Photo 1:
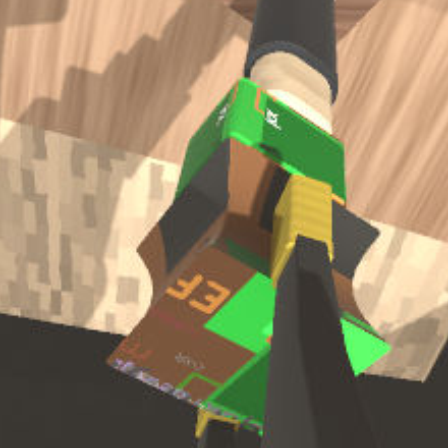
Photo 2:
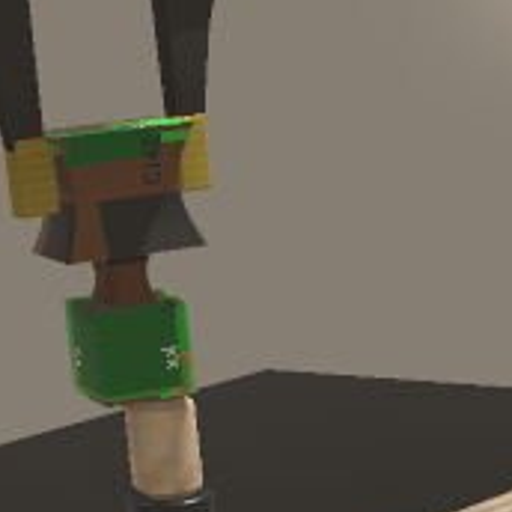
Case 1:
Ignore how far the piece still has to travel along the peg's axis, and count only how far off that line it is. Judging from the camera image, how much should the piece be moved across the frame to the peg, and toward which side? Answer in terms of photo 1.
5 mm toward the right

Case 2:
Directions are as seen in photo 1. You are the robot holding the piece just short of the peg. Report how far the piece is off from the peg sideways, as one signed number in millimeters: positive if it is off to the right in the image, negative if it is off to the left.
-5 mm

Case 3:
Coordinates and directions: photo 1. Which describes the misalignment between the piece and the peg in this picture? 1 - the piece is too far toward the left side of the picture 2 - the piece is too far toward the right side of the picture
1

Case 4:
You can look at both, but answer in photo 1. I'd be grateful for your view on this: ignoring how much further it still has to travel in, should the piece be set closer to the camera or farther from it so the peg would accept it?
closer

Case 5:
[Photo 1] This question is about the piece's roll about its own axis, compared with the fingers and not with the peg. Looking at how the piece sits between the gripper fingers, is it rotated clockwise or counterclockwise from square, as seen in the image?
Clockwise

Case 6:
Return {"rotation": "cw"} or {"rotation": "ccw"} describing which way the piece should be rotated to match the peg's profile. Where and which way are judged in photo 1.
{"rotation": "cw"}

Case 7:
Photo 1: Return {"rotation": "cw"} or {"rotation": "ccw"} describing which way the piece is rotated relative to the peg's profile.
{"rotation": "ccw"}
